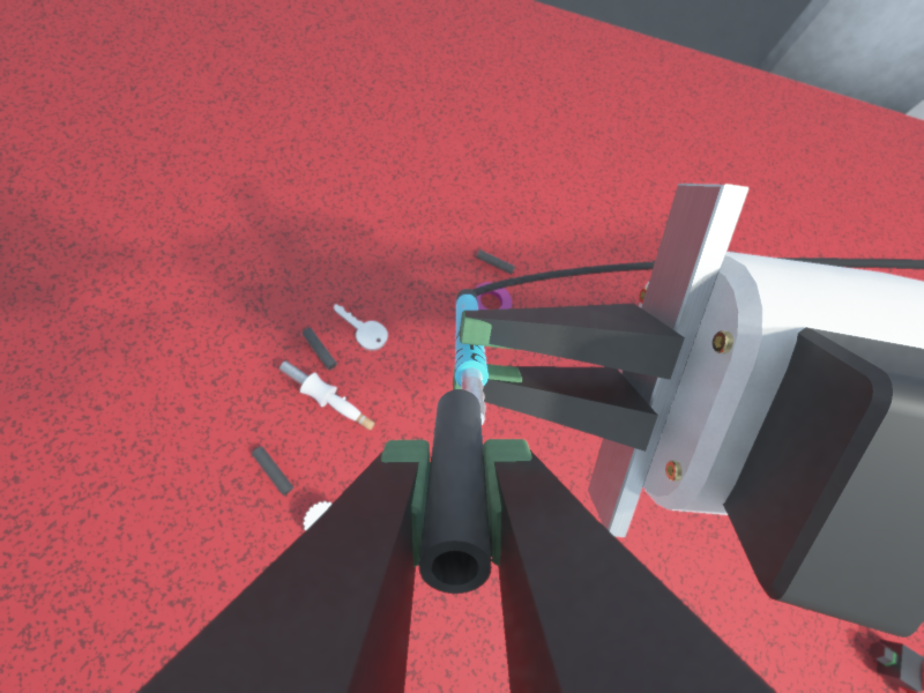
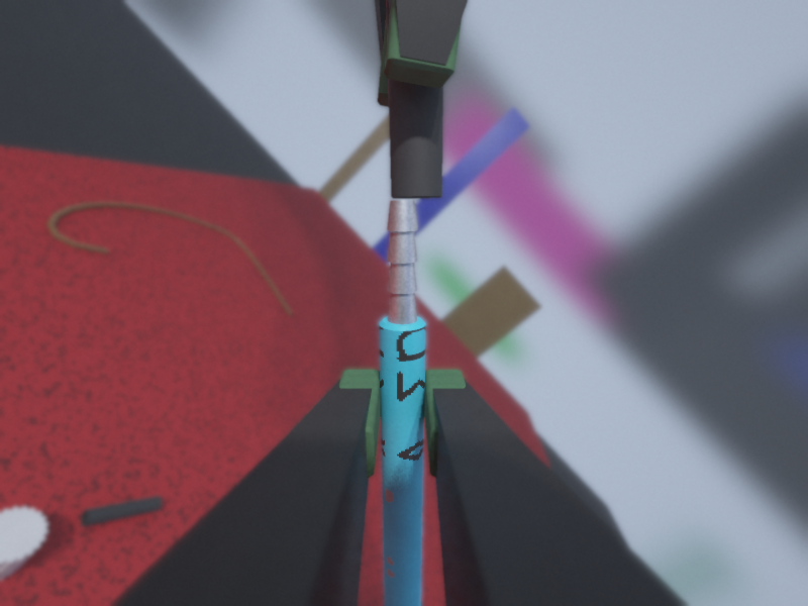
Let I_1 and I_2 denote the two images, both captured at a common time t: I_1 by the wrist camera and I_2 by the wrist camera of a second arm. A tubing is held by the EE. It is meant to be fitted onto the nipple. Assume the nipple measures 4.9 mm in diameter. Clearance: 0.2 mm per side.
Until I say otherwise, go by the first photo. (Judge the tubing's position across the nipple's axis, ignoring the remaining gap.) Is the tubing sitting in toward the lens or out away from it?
in
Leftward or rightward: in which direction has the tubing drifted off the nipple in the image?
Leftward
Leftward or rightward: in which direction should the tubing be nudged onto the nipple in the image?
Rightward
